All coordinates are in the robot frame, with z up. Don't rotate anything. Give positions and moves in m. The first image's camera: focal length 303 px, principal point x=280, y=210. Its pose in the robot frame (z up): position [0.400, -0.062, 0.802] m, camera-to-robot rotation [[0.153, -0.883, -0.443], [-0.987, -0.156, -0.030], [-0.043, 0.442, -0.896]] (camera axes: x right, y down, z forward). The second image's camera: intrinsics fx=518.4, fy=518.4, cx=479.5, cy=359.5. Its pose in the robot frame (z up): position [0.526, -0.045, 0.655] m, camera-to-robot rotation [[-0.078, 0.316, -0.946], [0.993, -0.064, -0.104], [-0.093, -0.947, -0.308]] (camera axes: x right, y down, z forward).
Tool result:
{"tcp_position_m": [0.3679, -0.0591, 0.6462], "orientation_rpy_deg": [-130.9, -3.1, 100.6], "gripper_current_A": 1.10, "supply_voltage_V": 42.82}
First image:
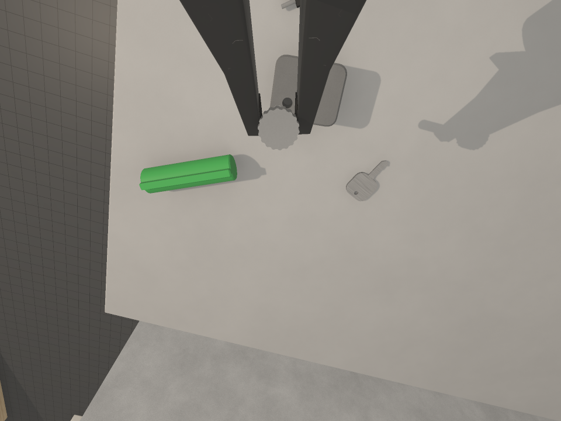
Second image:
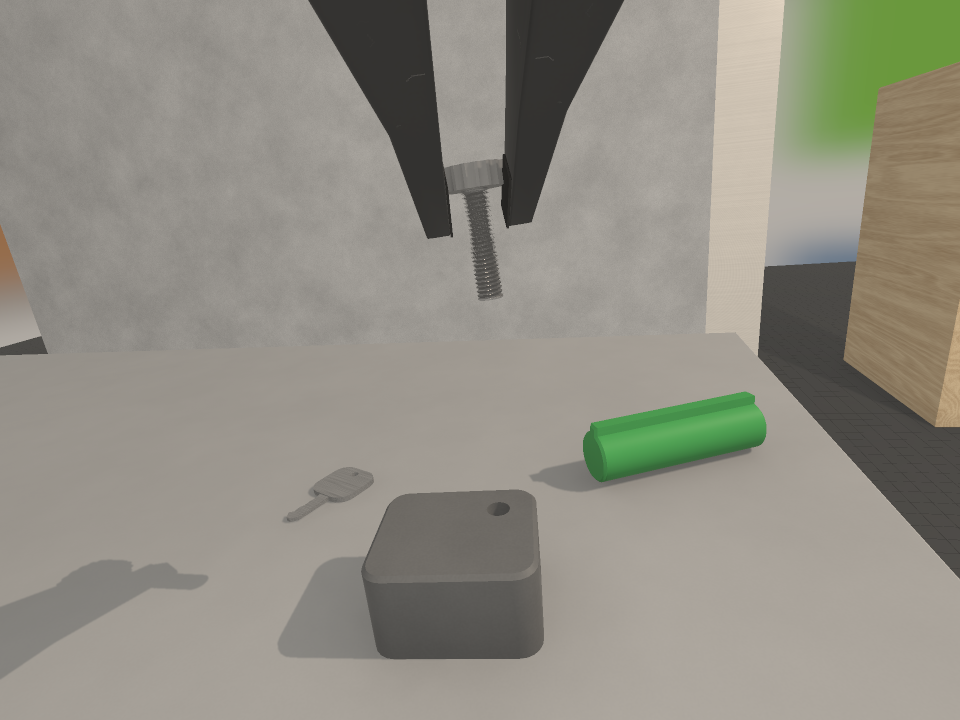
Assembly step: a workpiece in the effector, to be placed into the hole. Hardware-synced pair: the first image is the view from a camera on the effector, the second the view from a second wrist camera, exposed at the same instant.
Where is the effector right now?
[0.3679, -0.0591, 0.6462]

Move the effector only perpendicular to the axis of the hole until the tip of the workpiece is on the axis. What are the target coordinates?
[0.3645, -0.0633, 0.6462]

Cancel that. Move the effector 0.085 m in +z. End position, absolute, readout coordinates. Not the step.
[0.3679, -0.0591, 0.7312]

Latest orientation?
[-130.9, -3.1, 100.6]
